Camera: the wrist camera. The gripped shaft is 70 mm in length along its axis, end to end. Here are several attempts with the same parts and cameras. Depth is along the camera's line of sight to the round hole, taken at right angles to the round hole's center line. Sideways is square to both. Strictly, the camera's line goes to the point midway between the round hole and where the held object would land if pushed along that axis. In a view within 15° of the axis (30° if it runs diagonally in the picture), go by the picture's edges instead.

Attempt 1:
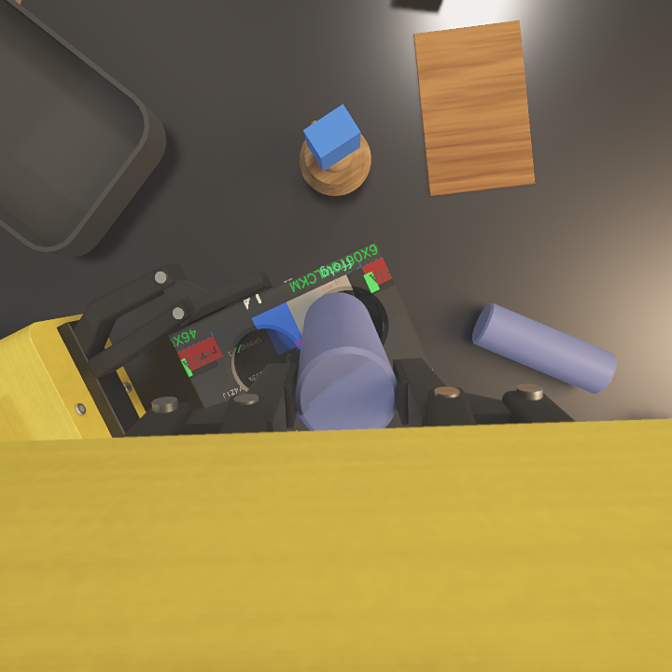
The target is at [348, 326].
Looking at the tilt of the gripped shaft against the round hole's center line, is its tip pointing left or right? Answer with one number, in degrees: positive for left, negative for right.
+2
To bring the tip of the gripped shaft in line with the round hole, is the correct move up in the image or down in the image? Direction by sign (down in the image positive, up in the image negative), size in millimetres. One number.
+0.8
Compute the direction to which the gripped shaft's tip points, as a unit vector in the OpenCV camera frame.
[-0.03, -0.26, 0.97]

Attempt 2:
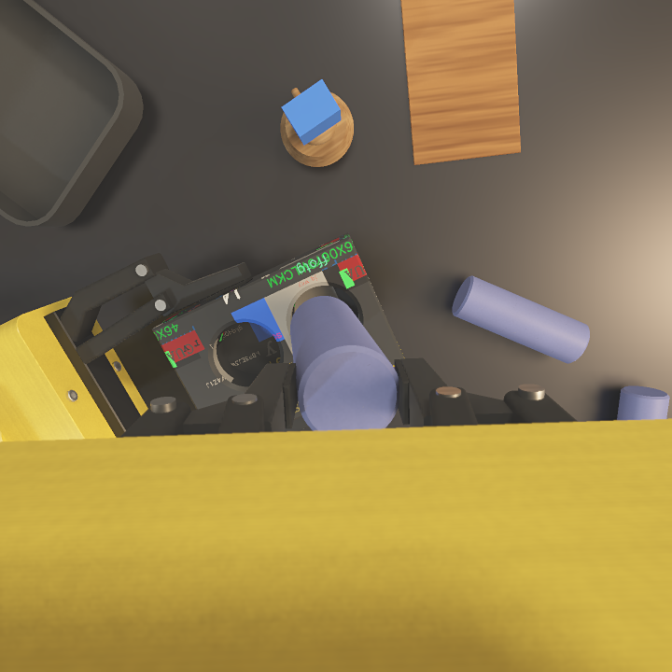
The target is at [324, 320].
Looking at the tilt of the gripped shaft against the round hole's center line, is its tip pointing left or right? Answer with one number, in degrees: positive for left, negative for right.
+7
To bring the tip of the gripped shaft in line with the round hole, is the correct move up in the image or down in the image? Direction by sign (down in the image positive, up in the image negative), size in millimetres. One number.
-0.5
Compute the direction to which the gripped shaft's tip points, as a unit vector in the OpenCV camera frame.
[-0.11, -0.24, 0.97]

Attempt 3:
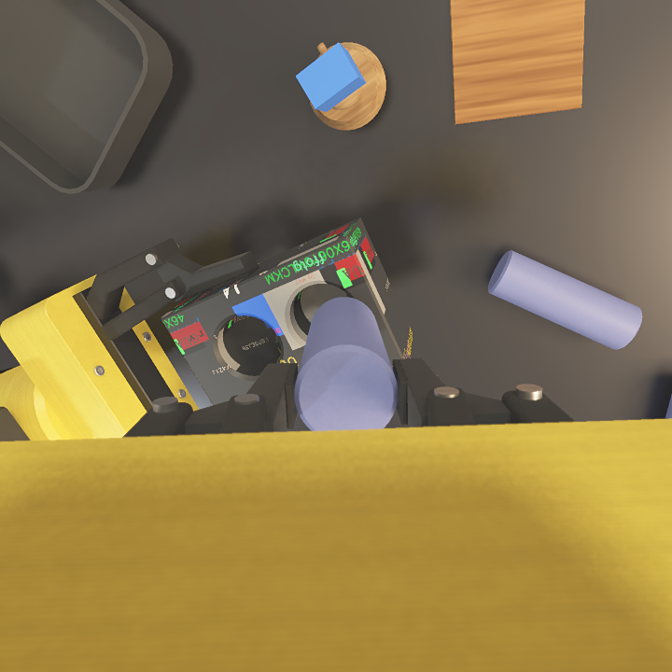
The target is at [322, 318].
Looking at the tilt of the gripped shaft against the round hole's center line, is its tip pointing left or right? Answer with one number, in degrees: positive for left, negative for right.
+5
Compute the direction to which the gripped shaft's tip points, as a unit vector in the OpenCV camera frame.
[0.01, -0.23, 0.97]

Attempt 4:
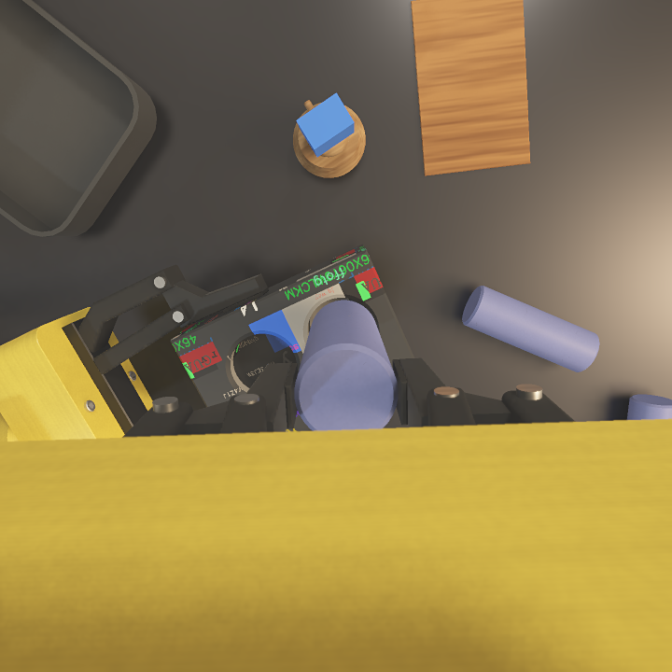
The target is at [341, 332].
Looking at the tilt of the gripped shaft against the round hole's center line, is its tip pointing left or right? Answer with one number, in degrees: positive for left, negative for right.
0
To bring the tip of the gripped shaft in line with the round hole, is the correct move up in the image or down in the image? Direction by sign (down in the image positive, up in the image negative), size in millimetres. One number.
+2.5
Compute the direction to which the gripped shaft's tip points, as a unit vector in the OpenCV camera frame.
[0.01, -0.21, 0.98]

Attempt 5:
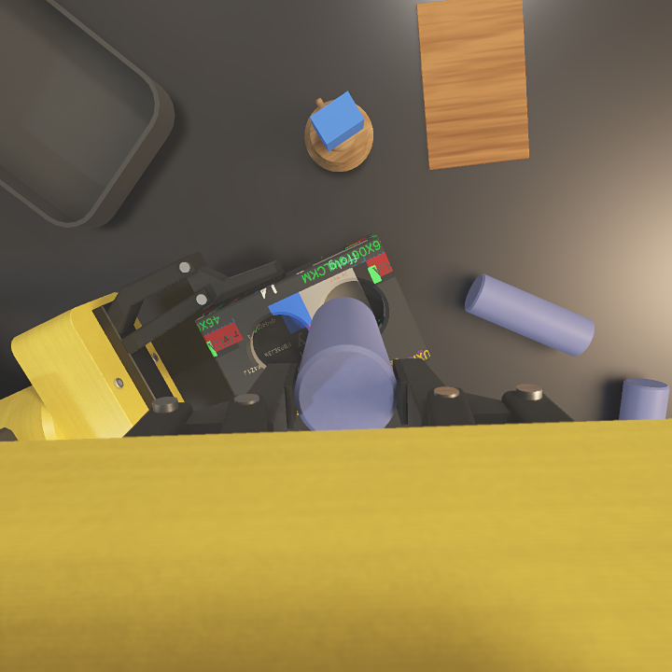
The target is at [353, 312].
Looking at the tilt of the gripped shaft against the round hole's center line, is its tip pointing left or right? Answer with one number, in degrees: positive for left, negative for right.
0
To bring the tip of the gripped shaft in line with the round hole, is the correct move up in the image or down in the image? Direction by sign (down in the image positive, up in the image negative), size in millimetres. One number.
-0.4
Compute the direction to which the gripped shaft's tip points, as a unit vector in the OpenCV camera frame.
[0.01, -0.23, 0.97]

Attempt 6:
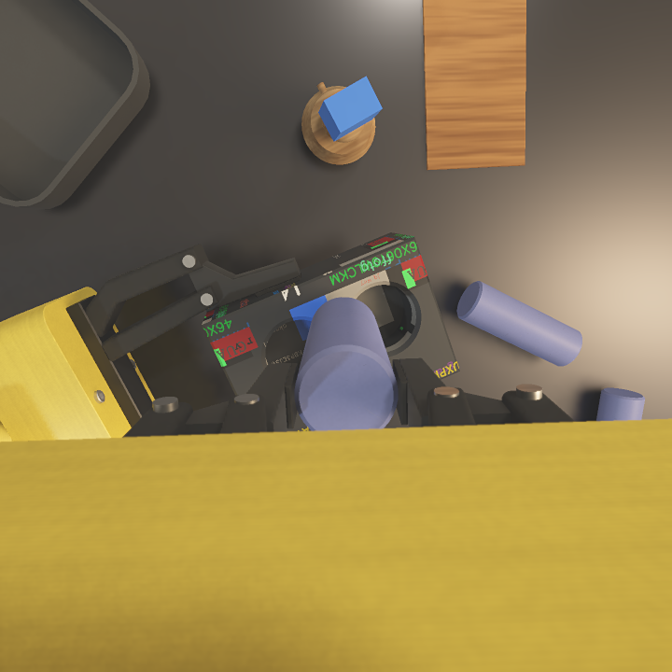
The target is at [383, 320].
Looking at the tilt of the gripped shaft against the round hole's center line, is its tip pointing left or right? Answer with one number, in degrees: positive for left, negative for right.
-9
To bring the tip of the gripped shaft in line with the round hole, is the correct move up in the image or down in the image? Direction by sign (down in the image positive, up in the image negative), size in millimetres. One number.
-1.6
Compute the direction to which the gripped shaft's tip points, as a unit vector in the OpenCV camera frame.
[0.01, -0.23, 0.97]

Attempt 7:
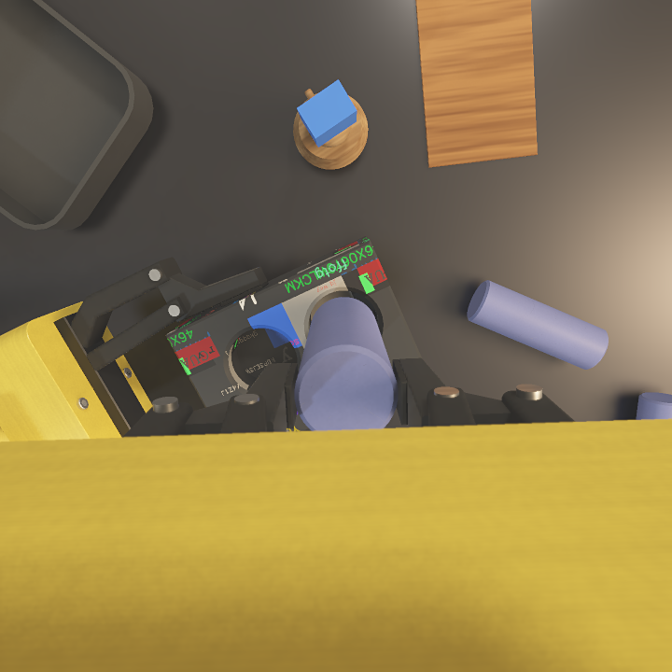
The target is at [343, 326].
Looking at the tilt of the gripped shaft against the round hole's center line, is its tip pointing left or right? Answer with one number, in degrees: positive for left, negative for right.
0
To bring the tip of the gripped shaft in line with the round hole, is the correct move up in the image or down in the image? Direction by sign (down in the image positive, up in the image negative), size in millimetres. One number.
0.0
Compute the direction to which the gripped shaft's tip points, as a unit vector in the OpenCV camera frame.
[0.01, -0.23, 0.97]

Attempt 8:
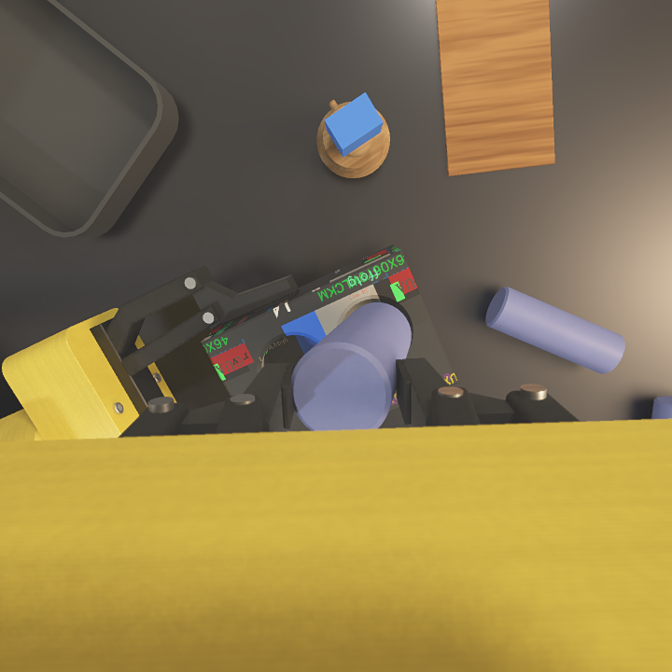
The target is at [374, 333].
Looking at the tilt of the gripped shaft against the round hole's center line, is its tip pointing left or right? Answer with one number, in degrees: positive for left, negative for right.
-11
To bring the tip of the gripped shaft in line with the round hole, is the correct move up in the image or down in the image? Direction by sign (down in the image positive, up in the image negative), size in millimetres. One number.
+1.9
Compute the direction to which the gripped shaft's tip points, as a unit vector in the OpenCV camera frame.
[0.20, -0.19, 0.96]
